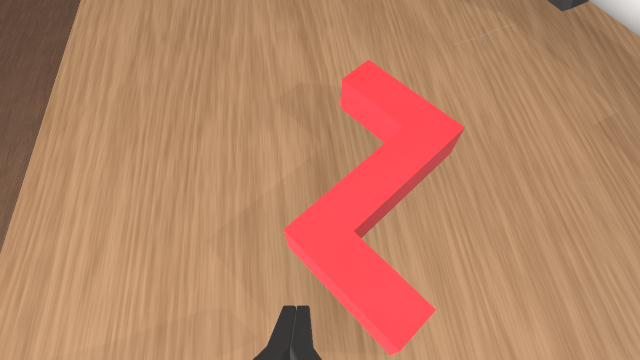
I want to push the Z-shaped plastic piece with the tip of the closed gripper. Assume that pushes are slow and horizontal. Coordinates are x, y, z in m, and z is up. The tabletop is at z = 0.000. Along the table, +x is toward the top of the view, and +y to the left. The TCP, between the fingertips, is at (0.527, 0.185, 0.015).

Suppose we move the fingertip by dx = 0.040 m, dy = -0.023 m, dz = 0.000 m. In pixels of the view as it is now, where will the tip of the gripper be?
(358, 213)

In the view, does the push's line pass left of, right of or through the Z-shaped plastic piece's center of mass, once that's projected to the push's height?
Through it

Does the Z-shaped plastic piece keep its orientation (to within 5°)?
Yes.
